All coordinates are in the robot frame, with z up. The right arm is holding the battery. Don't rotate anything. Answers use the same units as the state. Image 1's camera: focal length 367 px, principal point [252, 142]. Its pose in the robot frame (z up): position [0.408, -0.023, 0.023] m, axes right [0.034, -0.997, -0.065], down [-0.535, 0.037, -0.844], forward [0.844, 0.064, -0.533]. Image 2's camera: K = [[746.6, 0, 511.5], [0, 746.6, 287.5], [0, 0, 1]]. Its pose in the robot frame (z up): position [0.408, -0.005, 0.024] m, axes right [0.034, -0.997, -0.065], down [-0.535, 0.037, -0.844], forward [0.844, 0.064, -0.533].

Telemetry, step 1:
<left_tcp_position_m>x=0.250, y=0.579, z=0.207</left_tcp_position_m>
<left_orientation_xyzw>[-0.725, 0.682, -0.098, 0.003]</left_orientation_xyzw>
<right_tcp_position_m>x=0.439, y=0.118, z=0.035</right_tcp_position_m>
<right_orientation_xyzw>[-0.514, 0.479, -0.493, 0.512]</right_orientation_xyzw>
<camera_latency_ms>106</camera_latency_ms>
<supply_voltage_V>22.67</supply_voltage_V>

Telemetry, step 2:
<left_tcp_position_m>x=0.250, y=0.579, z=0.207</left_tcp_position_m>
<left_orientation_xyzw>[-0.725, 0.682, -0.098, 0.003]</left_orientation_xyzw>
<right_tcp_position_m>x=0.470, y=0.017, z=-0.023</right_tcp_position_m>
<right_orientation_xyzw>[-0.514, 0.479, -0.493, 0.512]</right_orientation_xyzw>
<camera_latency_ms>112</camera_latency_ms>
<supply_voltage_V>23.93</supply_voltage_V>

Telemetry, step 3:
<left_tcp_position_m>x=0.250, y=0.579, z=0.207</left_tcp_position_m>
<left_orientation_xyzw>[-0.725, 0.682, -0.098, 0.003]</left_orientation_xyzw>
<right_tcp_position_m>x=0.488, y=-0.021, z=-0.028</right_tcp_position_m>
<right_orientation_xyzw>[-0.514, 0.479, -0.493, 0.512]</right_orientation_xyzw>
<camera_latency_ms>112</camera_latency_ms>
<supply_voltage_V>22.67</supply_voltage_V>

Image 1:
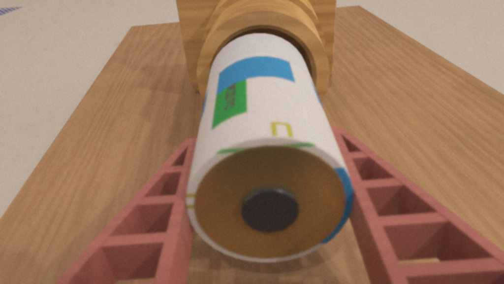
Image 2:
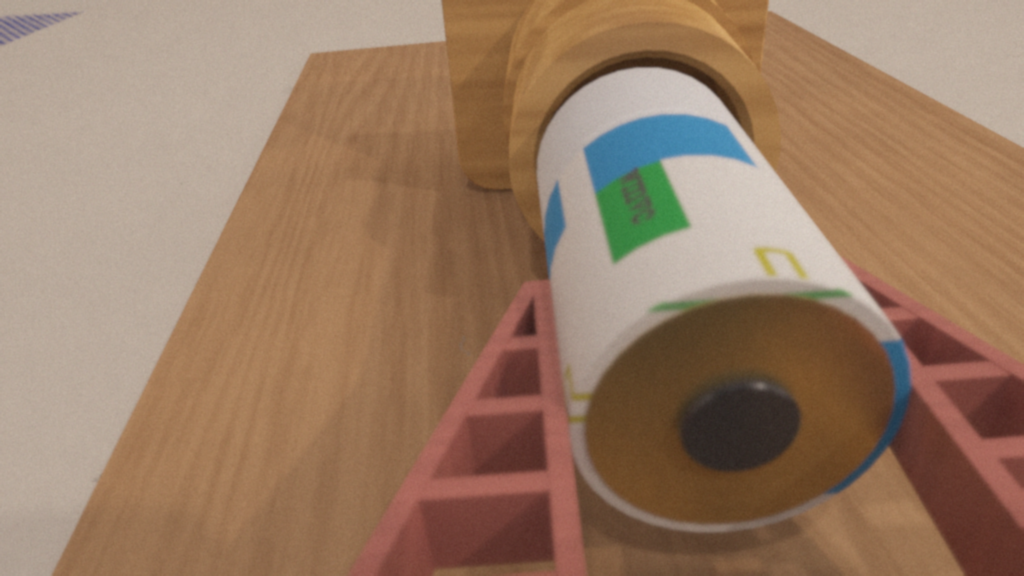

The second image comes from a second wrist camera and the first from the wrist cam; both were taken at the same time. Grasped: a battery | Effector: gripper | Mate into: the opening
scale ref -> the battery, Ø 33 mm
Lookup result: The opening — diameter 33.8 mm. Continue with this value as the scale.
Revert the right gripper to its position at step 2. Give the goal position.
x=0.470, y=0.017, z=-0.023

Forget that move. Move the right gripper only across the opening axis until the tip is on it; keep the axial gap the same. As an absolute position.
x=0.488, y=-0.022, z=-0.028

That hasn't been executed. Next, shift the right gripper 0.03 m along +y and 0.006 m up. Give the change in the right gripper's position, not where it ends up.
x=0.000, y=0.030, z=0.006
